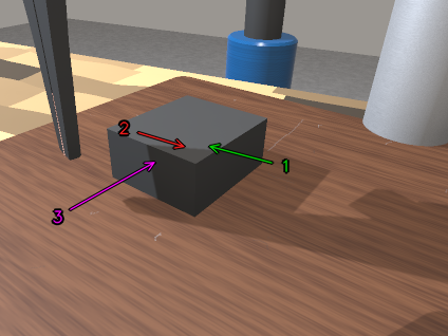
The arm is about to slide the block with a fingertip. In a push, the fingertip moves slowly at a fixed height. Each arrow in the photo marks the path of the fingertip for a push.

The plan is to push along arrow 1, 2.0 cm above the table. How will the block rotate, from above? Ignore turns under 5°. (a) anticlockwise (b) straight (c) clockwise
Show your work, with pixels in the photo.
The push goes from (271, 162) to (210, 146).
In the photo, it goes mostly left.
The center of mass is at (190, 147). Projected to the push's height, it's at (190, 141).
The push's line passes through the center of mass.
Pushing left, through the center of mass, slides it with almost no turn.
Answer: b
